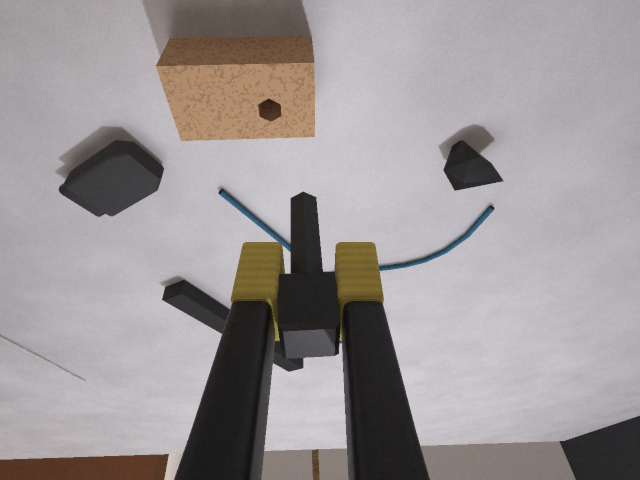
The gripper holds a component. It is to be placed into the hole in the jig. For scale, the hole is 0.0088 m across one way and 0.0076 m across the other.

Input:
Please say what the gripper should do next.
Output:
Tilt the component's back end 7.6° farther from the camera, pivoting on its tip. Move the component 11 mm left and 5 mm closer to the camera. Then push it straight in.
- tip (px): x=303, y=203
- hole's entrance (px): x=269, y=110
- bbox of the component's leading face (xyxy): [290, 191, 316, 214]
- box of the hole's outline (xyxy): [258, 99, 281, 121]
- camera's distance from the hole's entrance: 13.3 cm
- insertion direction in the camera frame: [-0.06, -0.77, 0.64]
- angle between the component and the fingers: 3.6°
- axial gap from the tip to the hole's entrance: 39 mm
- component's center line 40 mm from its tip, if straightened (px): x=309, y=333
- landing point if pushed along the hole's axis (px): x=300, y=125
